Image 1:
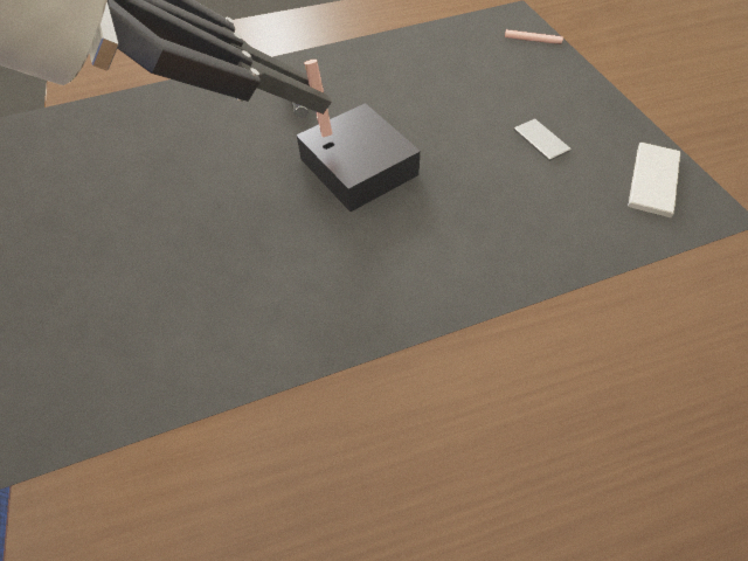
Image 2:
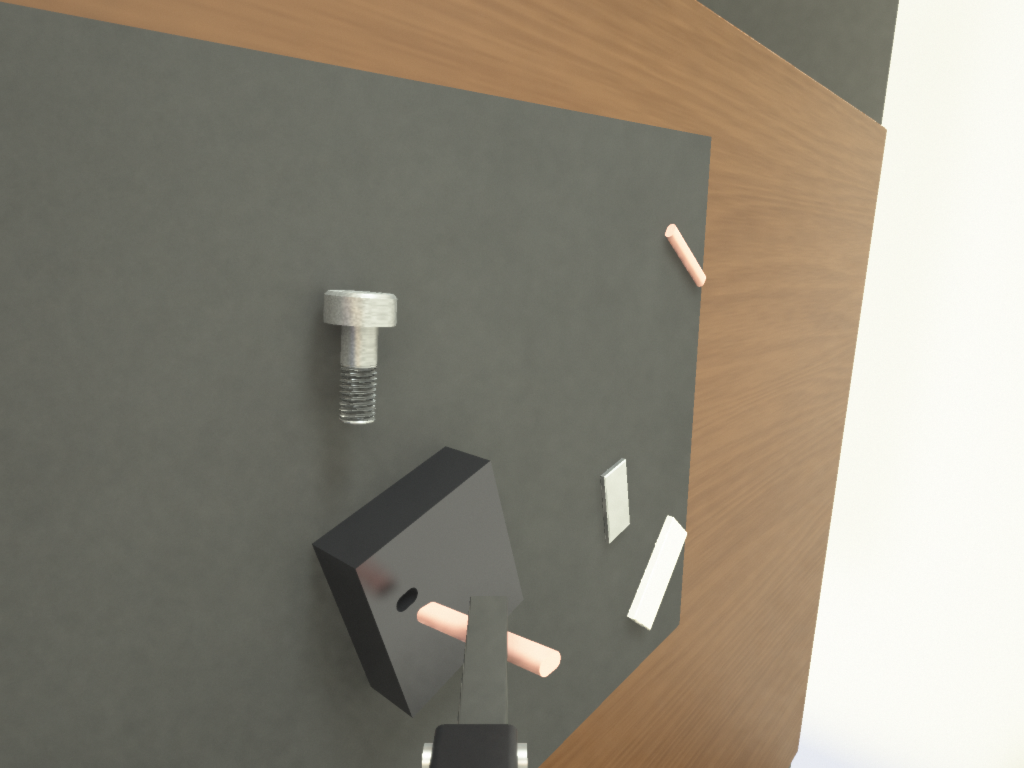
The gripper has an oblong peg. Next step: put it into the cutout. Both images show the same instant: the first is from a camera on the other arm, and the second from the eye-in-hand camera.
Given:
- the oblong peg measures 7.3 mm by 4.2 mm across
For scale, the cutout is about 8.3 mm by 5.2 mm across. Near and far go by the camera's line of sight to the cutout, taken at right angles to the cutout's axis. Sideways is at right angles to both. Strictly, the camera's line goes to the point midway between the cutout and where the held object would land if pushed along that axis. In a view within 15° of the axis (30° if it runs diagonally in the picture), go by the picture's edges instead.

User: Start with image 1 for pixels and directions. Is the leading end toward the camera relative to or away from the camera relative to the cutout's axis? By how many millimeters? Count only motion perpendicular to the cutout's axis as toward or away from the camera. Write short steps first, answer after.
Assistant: Image 1: leading end at (327, 134), cutout at (328, 145)
Image 2: leading end at (427, 612), cutout at (407, 599)
Let g be the gap along the axis, d the offset away from image 1's camera, and s the offset to the right in image 1
s ≈ -0.2 mm
In image 1 it looks 6.7 mm out along the axis: 0.76 g + 0.65 d = 6.7
In image 2 it looks 6.6 mm out along the axis: 0.75 g - 0.36 d + 0.55 s = 6.6
Solving: g = 8.9 mm, d = -0.1 mm
Answer: 0.1 mm toward
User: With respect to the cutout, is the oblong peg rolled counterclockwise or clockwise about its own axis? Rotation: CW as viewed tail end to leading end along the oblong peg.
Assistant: clockwise
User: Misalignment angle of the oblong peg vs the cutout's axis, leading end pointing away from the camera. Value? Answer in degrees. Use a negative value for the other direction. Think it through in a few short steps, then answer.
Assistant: If it were straight, the oblong peg would be seen about 51° from end-on
It's seen about 60° from end-on
Its tail end leans 60 - 51 = 9° away from the camera, so its leading end points toward the camera
Answer: -9
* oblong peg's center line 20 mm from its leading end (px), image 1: (320, 105)
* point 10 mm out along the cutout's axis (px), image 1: (327, 133)
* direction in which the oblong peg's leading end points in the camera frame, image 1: [0.13, 0.67, 0.73]
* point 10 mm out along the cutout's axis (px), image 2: (430, 613)
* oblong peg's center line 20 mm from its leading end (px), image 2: (474, 632)
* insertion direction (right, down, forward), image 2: [-0.76, -0.16, 0.64]
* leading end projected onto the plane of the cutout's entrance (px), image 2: (406, 600)
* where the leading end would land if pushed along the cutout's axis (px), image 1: (328, 145)
